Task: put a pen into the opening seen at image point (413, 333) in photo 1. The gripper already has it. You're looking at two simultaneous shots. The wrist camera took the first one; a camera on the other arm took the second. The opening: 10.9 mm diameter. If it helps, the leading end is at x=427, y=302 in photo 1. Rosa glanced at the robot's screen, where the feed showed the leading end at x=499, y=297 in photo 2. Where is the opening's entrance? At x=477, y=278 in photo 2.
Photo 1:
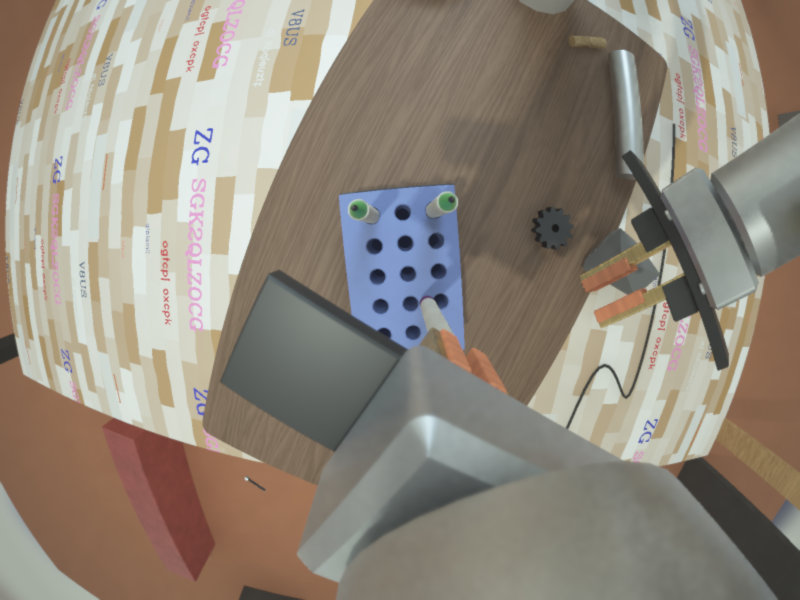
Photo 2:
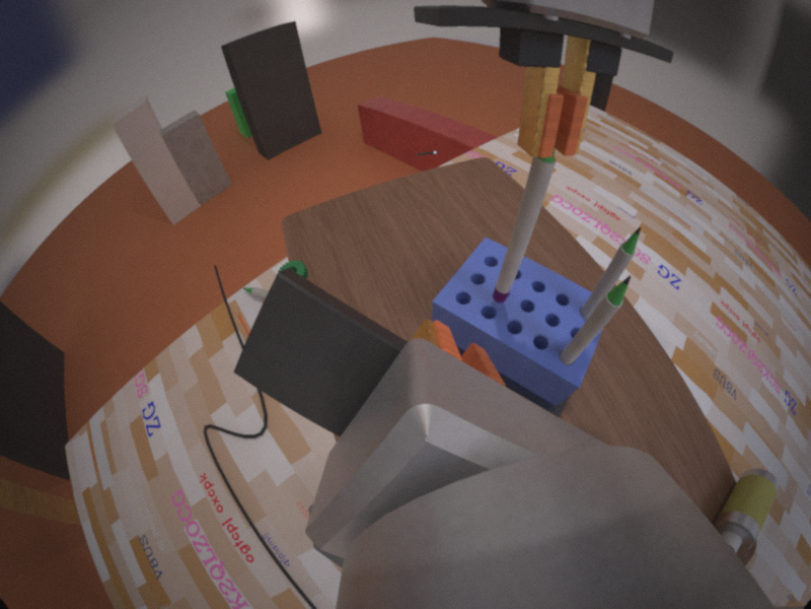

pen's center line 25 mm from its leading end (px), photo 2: x=507, y=275

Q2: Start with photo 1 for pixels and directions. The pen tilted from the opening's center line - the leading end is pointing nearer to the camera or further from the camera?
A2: further

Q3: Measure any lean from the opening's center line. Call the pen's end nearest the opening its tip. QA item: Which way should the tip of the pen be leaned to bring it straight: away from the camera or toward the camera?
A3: The tip should be leaned 2° toward the camera.

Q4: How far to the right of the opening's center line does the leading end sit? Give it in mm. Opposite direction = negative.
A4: +13.5

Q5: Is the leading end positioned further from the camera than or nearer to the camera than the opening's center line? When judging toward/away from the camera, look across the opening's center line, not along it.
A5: nearer

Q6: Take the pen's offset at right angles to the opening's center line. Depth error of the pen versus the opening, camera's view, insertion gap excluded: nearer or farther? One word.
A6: nearer
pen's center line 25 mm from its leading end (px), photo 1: x=430, y=309
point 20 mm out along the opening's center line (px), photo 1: x=414, y=342
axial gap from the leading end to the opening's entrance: 7.0 mm
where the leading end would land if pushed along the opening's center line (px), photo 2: x=497, y=303
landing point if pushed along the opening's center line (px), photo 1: x=426, y=300
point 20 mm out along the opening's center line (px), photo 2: x=481, y=260
